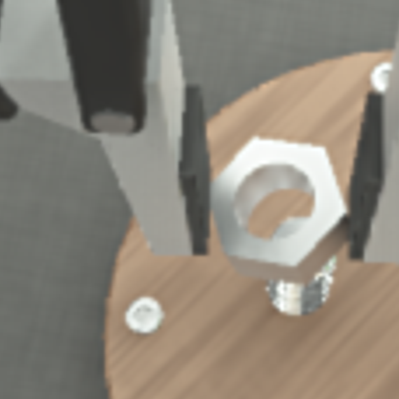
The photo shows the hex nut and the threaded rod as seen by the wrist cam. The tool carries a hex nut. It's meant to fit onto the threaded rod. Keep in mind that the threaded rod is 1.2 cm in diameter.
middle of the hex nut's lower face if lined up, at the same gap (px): (305, 225)
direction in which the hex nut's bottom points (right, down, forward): [0.20, 0.33, 0.92]
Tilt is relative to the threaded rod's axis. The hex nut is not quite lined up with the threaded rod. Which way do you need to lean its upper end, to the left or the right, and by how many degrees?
To the right, 11°
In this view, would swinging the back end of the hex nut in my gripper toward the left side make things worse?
Yes
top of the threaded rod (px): (302, 248)
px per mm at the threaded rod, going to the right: 5.9
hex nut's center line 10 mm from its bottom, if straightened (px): (287, 201)
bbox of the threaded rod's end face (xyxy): [269, 216, 336, 280]
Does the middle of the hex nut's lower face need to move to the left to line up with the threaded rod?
no
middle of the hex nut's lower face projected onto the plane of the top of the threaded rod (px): (285, 247)
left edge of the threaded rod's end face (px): (268, 245)
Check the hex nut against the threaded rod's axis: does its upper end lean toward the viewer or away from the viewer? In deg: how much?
0 degrees
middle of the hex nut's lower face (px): (286, 224)
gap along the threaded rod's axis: 10.9 mm
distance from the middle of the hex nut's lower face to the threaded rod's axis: 3.0 mm
